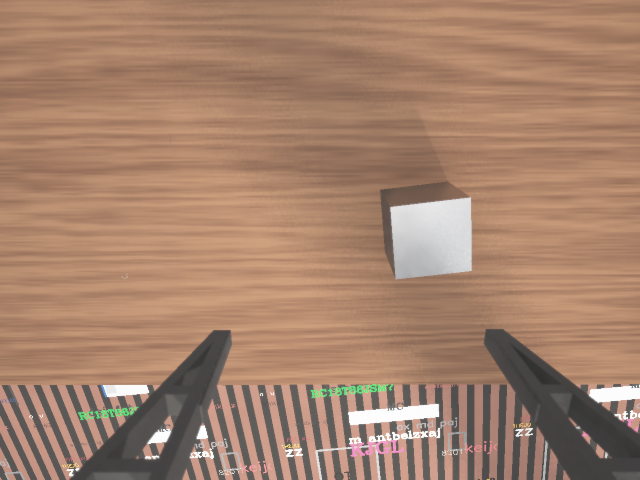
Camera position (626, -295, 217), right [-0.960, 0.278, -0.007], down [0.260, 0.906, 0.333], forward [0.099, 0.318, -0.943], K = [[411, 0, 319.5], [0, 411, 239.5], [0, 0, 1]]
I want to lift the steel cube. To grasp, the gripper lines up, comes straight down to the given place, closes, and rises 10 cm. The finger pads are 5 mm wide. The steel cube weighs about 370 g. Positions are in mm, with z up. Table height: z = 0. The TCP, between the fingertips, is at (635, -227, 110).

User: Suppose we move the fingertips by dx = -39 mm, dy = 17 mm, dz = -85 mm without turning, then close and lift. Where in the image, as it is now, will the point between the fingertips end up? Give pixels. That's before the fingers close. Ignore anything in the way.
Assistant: (429, 252)

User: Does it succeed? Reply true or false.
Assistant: true

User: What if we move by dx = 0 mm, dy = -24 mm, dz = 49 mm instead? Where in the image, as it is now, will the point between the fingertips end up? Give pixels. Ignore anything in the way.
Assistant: (345, 377)
